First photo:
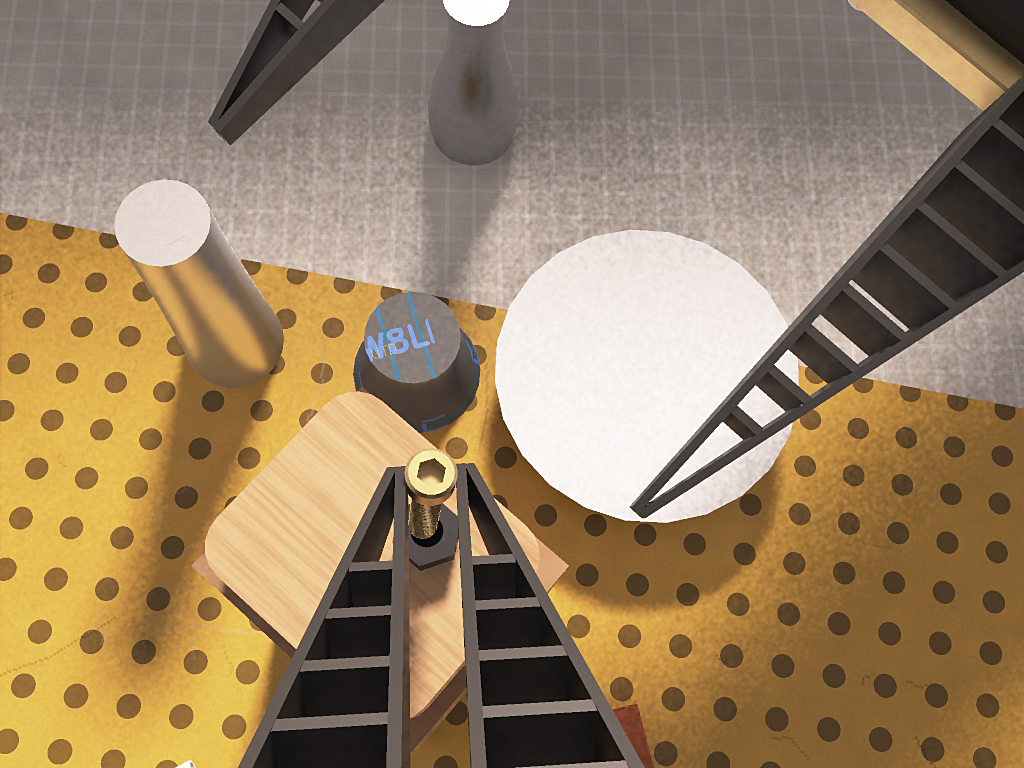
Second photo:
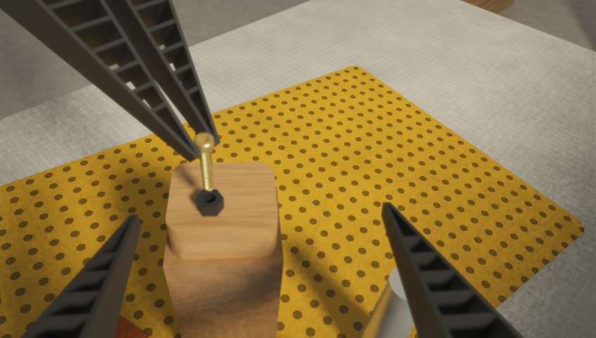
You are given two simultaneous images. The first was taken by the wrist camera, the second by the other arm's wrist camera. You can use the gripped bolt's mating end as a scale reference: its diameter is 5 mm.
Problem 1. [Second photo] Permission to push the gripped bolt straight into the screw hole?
Not yet. Tilt the gripped bolt's top 7 degrees farther from the camera, pivoting on its tip. Then guide it straight in.
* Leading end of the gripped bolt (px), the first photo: (422, 525)
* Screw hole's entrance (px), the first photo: (426, 530)
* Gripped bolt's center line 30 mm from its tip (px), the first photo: (431, 474)
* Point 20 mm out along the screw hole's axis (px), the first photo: (423, 511)
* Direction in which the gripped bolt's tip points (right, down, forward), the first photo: [-0.12, 0.37, 0.92]
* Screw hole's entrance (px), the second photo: (209, 198)
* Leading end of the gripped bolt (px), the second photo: (209, 186)
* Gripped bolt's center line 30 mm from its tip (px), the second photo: (203, 140)
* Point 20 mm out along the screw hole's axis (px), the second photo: (206, 166)
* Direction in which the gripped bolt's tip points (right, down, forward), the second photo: [-0.09, 0.61, 0.78]
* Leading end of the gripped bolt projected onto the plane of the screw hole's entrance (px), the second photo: (210, 197)
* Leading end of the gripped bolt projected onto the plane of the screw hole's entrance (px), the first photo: (423, 532)
